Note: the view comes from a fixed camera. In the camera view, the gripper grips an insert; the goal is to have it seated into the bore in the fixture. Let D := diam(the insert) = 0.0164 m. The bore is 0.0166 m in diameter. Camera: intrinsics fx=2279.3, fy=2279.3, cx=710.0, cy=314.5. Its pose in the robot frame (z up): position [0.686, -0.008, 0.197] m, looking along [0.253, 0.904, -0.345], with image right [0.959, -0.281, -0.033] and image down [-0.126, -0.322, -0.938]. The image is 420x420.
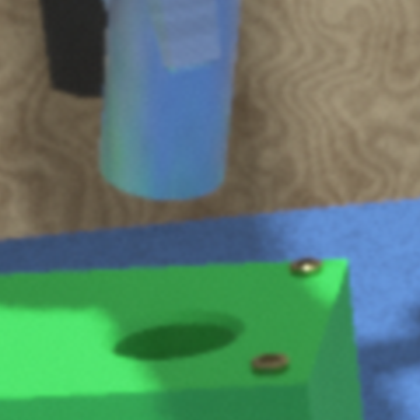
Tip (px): (162, 169)
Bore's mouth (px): (173, 334)
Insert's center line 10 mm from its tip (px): (167, 103)
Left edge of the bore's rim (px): (111, 341)
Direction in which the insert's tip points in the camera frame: [-0.19, 0.85, 0.50]
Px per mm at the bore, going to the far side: 2.5
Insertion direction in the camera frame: [0.03, 0.94, 0.34]
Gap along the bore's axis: 23.0 mm
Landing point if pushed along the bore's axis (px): (181, 330)
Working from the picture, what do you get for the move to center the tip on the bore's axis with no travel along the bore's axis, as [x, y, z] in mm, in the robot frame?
[-1.2, -1.3, 0.0]
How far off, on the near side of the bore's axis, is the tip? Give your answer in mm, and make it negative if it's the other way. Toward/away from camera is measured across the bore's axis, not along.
-1.4
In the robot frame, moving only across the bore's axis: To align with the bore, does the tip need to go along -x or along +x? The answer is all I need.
-x
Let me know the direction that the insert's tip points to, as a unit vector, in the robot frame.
[-0.16, 0.23, -0.96]
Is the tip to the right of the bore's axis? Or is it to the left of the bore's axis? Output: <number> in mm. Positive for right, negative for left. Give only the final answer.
1.1
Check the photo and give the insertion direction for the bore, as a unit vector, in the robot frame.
[0.00, 0.00, -1.00]
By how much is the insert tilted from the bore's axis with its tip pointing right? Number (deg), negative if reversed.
-10
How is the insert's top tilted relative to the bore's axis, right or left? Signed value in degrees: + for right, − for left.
10
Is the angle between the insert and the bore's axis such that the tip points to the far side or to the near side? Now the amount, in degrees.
Far side, 13 deg
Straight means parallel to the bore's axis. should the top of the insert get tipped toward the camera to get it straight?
no
